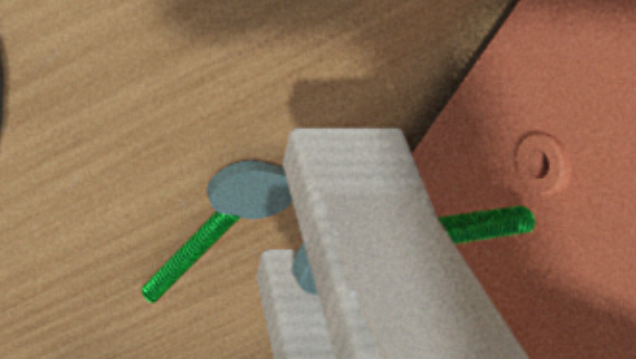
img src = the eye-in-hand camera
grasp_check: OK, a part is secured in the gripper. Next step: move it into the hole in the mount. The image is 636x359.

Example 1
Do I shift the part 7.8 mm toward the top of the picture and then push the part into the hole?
No. Swing the part's rear end 5.2° toward the top of the picture and 6.1° further from the camera, pivoting on its tip. Then make that move, and slide it straight in.
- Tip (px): (524, 218)
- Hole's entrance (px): (537, 163)
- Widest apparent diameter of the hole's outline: 31 px
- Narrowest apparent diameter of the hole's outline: 23 px
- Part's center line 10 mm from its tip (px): (475, 226)
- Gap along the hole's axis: 3.6 mm
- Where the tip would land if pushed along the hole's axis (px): (544, 218)
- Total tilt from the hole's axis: 8.0°
